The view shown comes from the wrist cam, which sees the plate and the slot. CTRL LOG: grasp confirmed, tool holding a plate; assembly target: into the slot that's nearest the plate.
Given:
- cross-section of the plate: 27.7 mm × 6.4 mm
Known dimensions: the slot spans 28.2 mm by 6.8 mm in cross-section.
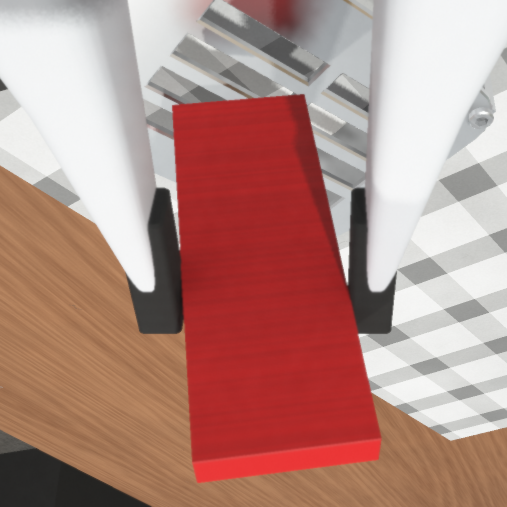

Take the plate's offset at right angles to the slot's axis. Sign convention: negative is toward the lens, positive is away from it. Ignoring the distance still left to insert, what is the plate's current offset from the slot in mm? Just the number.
-2

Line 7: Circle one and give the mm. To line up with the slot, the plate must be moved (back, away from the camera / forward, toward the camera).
Back, away from the camera, 2 mm

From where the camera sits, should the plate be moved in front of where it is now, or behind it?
behind

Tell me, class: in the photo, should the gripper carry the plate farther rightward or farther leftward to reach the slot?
It should carry it farther leftward.

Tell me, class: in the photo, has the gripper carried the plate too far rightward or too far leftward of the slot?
It has carried it too far rightward.

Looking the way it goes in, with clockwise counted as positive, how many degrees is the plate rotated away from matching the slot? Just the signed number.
-37

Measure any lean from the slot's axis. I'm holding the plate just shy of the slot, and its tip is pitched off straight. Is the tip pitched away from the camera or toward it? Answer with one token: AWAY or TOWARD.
AWAY

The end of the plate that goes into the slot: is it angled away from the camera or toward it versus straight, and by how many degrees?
Away from the camera, 10°

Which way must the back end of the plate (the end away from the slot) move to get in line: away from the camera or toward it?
Away from the camera

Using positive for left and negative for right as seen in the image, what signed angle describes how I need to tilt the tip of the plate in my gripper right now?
-6°

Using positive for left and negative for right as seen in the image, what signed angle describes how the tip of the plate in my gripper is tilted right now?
6°

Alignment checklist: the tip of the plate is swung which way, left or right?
left
